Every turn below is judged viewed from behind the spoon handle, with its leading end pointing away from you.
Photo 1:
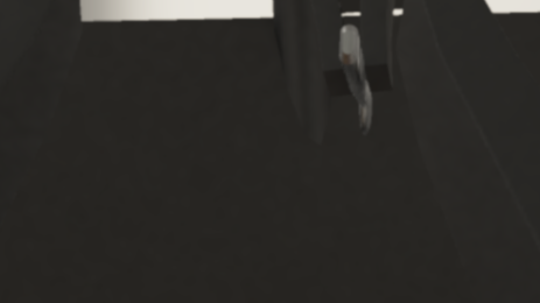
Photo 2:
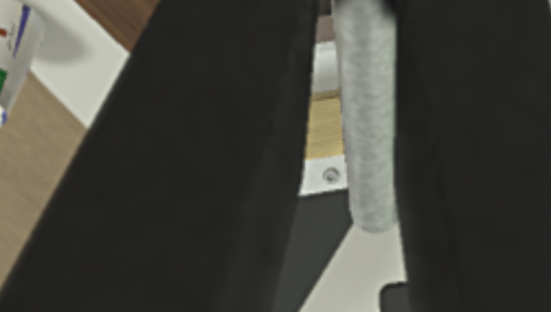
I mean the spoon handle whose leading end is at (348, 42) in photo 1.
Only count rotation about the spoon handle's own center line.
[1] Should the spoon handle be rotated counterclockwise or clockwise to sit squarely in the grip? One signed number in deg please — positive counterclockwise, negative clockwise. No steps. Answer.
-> -9
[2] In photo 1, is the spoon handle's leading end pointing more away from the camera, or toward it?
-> Toward
